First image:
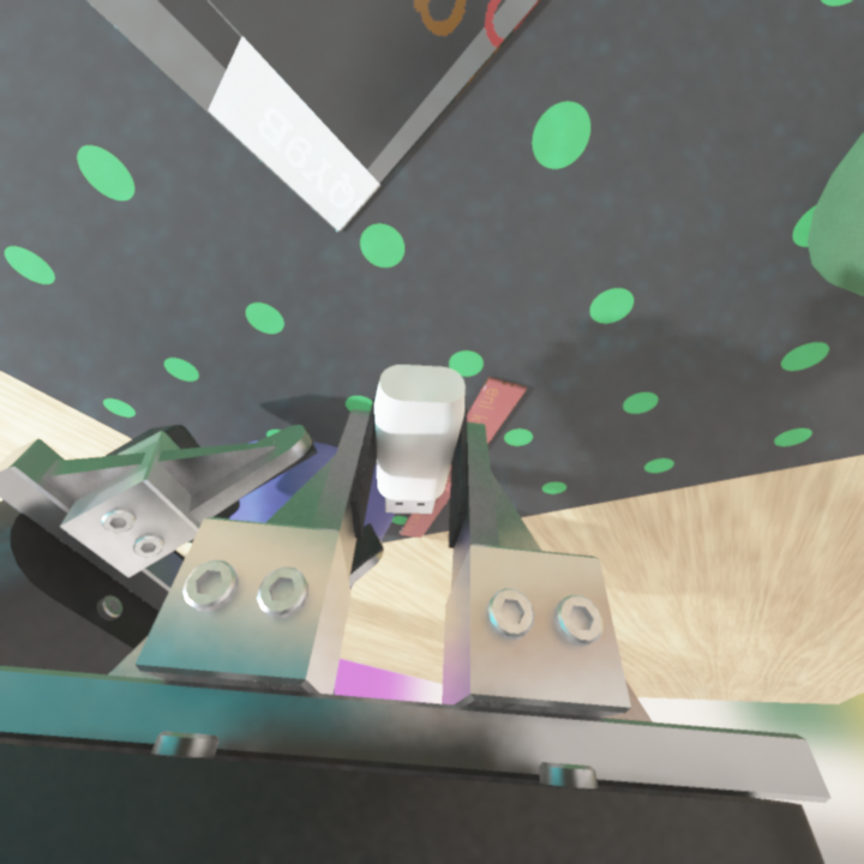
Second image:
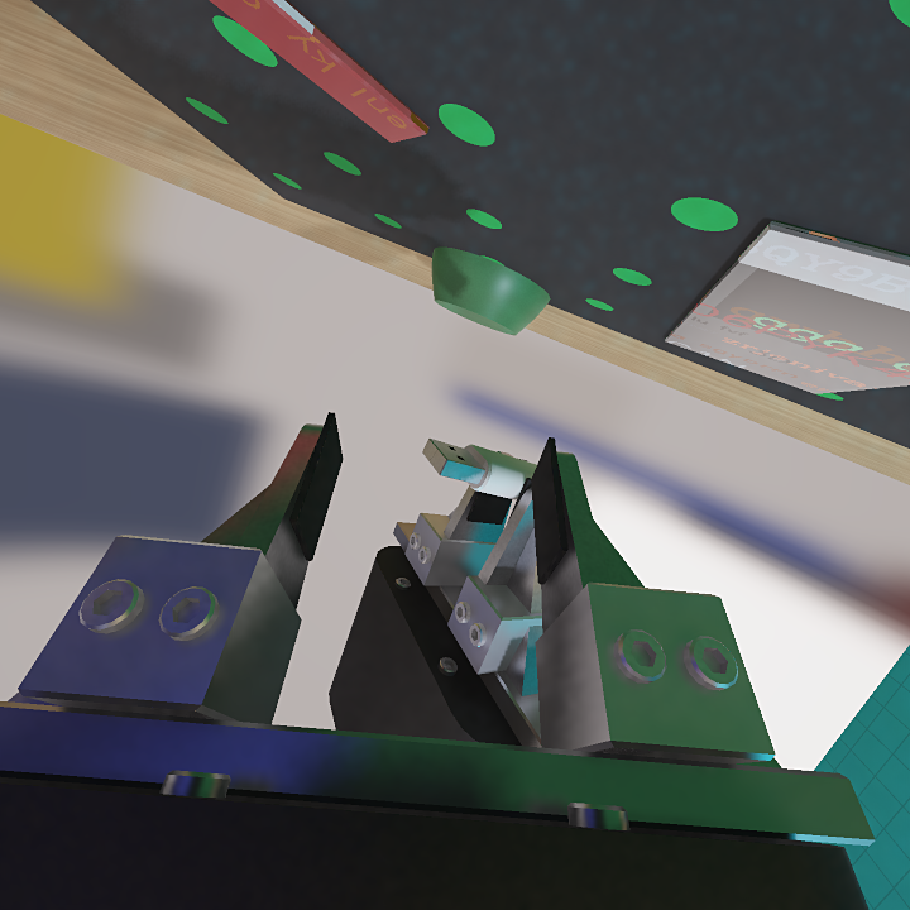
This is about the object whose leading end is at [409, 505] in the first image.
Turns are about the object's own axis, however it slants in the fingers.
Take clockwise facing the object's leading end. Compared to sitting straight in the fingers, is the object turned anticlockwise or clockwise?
clockwise
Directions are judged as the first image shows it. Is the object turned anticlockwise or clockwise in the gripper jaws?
anticlockwise
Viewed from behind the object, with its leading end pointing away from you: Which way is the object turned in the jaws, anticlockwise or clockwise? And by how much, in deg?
anticlockwise, 5°
